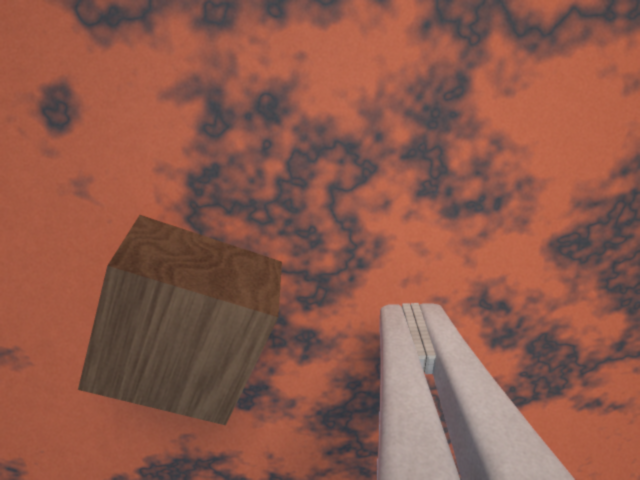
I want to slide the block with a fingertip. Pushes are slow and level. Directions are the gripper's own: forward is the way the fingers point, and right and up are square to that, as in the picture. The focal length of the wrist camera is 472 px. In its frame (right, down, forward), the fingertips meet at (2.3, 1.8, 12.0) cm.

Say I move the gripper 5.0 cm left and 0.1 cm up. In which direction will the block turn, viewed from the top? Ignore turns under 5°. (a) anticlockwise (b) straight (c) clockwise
a
